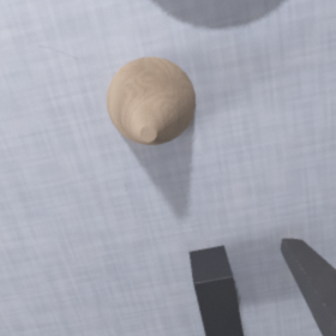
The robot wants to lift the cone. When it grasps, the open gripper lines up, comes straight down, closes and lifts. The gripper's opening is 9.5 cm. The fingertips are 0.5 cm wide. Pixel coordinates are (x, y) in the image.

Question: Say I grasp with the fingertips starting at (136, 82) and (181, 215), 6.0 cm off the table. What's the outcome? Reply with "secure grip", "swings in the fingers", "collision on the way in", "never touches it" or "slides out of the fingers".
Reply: secure grip
